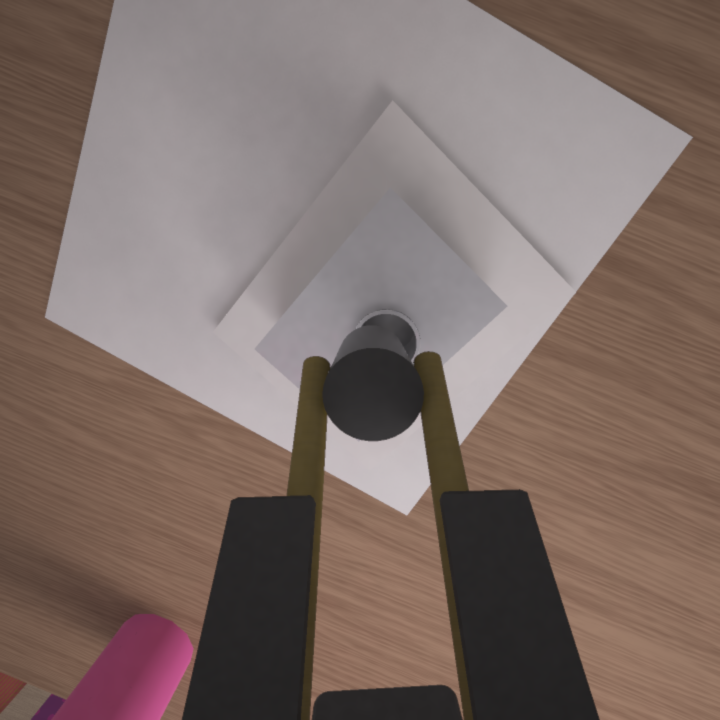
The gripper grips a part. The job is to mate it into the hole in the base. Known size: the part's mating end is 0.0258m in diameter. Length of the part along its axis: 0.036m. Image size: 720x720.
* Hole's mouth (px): [385, 344]
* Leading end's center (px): [371, 357]
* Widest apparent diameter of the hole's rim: 61 px
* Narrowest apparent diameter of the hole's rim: 59 px
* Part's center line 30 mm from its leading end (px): [372, 387]
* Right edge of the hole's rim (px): [416, 345]
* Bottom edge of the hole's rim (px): [385, 372]
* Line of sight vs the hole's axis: 15°
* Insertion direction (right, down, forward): [0.13, -0.29, 0.95]
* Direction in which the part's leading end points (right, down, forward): [0.02, -0.29, 0.96]
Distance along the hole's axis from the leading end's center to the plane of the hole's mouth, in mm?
Can't tell exactly from nearly end-on: about 11 to 27 mm. A side view would settle it.
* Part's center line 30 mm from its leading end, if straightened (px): [361, 387]
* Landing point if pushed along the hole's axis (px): [376, 343]
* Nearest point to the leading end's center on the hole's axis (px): [382, 358]
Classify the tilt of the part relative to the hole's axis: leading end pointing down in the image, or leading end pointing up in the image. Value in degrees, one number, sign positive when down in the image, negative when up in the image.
0
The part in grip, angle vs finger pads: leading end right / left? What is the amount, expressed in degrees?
0°
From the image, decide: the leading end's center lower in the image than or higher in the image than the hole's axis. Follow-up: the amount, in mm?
Higher, 0.3 mm
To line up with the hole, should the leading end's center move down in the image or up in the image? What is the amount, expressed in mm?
Down, 0.3 mm
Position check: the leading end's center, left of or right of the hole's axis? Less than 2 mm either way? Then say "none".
Left
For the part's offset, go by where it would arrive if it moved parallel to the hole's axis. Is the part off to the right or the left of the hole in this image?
The left
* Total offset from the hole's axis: 4.0 mm
